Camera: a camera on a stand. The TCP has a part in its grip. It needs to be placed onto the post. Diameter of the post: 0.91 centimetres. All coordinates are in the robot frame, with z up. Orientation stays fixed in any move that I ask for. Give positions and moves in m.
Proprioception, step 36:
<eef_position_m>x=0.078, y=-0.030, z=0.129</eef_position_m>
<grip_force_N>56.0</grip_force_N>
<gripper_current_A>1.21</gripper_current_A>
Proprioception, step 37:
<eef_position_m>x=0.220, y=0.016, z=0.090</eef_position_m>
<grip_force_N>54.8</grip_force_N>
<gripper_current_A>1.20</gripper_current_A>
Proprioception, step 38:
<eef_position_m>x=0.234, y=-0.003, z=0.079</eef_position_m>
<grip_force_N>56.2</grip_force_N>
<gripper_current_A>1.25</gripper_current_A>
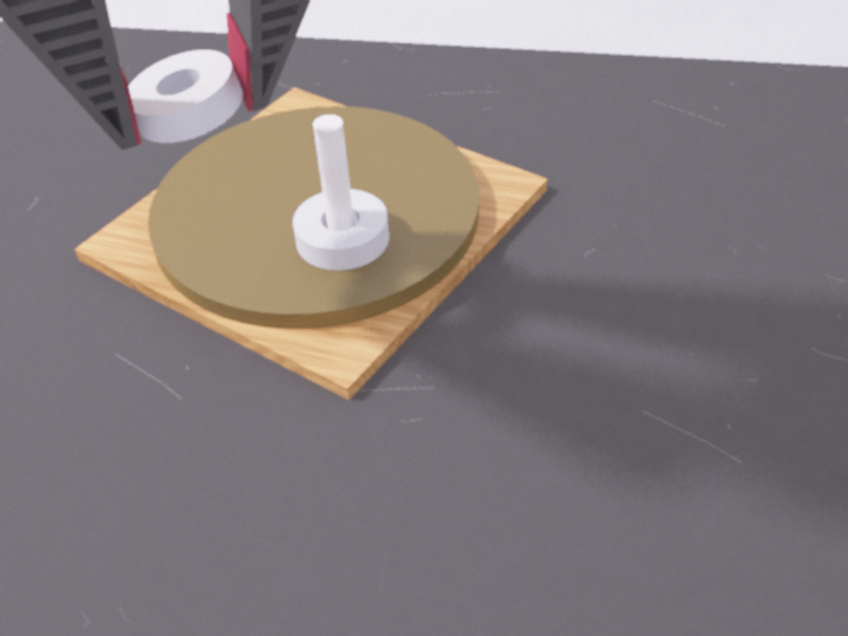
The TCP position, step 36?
x=0.078, y=-0.030, z=0.129
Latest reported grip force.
56.2 N
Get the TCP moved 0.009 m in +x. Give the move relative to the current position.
x=0.009, y=0.000, z=0.000
